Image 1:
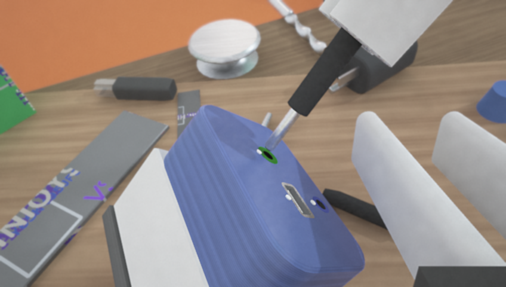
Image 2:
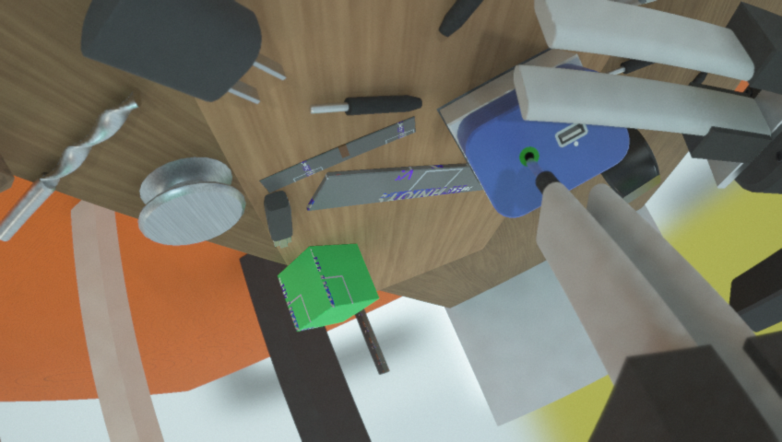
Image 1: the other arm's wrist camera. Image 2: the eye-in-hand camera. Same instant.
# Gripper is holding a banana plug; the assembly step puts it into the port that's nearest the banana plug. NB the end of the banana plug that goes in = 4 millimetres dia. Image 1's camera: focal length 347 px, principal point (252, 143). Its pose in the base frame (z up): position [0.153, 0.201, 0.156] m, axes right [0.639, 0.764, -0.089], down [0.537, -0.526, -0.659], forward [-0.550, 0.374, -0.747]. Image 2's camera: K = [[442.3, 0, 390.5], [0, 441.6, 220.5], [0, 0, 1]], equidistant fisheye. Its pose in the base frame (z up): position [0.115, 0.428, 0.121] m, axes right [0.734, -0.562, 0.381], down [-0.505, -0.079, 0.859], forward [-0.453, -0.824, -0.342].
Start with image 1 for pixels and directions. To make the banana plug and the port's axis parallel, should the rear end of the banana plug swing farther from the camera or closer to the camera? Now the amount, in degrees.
4 deg farther
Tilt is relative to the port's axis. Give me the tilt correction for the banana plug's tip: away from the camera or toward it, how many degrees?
Toward the camera, 4°
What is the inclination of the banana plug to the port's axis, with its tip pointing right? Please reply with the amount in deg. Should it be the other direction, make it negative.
4
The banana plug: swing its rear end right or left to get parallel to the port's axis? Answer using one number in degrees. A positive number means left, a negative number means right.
-4
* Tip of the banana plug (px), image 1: (268, 148)
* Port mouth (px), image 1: (268, 155)
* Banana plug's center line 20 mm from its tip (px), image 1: (301, 104)
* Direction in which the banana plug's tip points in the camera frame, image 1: [-0.53, 0.74, 0.41]
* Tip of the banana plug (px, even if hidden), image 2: (530, 162)
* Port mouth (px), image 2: (529, 156)
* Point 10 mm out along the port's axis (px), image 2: (536, 164)
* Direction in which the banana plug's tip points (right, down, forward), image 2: [-0.04, -0.51, 0.86]
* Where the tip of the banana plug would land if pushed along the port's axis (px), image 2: (529, 160)
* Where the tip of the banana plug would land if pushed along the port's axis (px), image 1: (264, 152)
